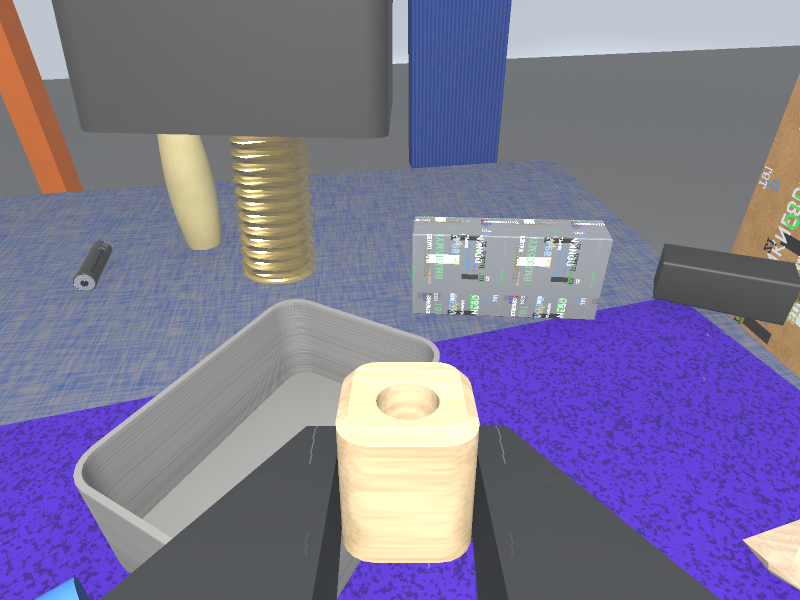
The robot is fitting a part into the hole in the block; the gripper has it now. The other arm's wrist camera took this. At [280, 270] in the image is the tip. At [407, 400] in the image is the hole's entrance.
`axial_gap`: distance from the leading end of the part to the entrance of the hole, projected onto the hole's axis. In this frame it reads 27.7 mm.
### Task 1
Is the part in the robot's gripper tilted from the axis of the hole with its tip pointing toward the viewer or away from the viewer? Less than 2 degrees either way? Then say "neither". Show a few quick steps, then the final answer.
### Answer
If it were straight, the part would be seen about 70° from end-on
It's seen about 66° from end-on
Its back end leans 70 - 66 = 4° toward the viewer, so its tip points away from the viewer
=> Away
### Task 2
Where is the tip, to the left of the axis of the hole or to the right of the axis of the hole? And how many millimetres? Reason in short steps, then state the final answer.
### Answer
Tip at [280, 270], hole at [407, 400]
Gap along the axis ≈ 27.7 mm
Pushed straight in, it lands at [296, 432]
Its miss has a component of 112.9 px to the left
Scale that way ≈ 5.99 px/mm
Offset = 112.9 / 5.99 = 18.8 mm
=> 18.8 mm left
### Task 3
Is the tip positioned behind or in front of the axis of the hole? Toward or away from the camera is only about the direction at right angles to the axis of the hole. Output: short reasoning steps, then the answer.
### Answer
Tip at [280, 270], hole at [407, 400]
Gap along the axis ≈ 27.7 mm
Pushed straight in, it lands at [296, 432]
Its miss has a component of 25.0 px toward the viewer
Scale that way ≈ 3.6 px/mm
Offset = 25.0 / 3.6 = 6.9 mm
=> In front
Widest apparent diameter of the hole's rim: 63 px
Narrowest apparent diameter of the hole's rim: 37 px
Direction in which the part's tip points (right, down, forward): [-0.02, 0.89, 0.46]
